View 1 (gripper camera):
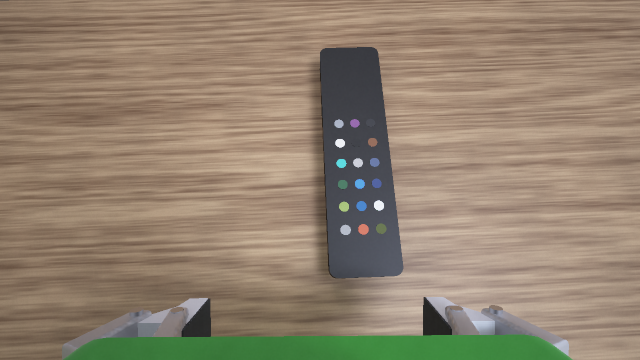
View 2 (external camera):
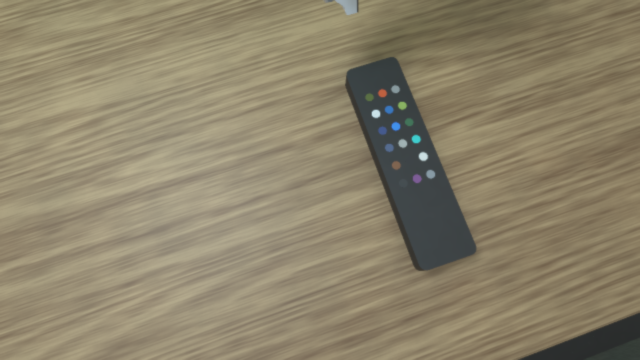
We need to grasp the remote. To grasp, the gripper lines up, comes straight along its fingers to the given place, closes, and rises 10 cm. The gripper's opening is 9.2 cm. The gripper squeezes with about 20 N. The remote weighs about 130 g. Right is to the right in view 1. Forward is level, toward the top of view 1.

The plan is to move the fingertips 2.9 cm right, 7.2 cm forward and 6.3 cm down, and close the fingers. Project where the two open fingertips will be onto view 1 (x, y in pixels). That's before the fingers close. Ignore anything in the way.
(292, 196) and (423, 195)

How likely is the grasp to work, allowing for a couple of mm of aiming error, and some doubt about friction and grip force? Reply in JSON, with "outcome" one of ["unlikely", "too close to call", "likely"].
{"outcome": "likely"}

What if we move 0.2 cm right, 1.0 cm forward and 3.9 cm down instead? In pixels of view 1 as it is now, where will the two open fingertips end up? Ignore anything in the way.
(239, 291) and (402, 290)
